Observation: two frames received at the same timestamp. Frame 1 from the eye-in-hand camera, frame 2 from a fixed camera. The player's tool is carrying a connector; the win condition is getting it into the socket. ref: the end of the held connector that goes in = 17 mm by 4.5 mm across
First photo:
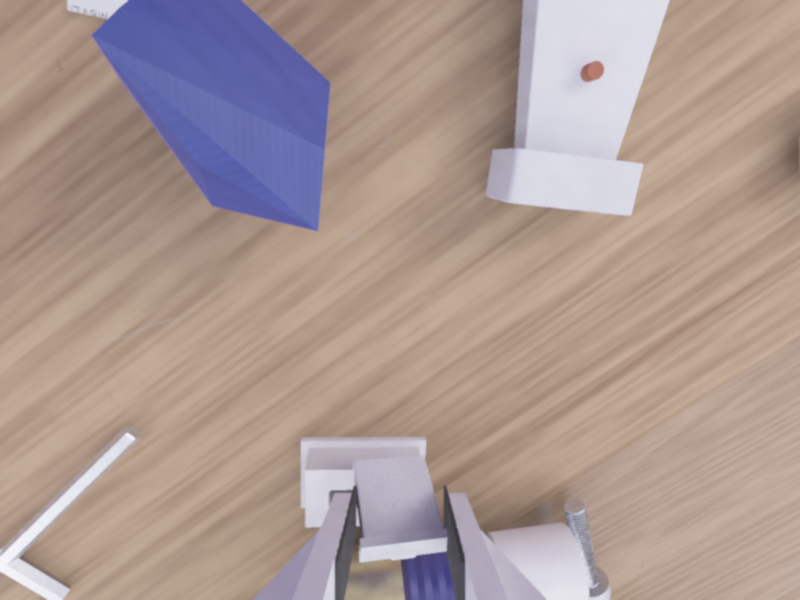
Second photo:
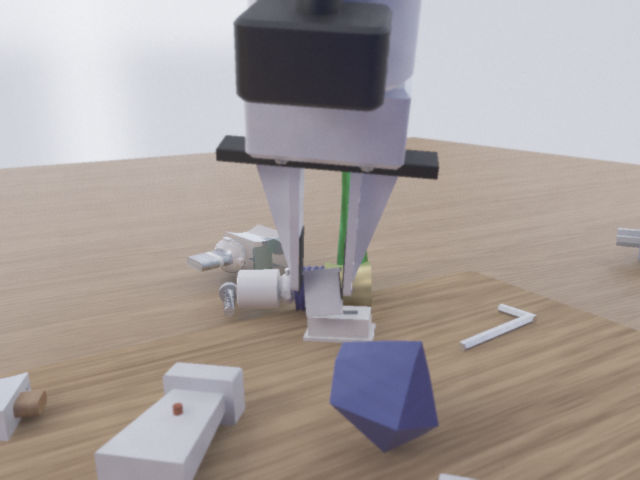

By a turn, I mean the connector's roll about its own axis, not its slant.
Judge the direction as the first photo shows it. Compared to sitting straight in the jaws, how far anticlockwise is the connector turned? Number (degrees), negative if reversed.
-5.6

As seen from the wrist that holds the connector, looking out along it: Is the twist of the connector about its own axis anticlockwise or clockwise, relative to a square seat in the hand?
clockwise

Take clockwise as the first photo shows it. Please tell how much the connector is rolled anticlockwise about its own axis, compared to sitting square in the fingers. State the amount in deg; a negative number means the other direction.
-5.6

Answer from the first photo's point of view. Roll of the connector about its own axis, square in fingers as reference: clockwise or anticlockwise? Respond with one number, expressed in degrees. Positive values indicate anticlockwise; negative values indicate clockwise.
-5.6
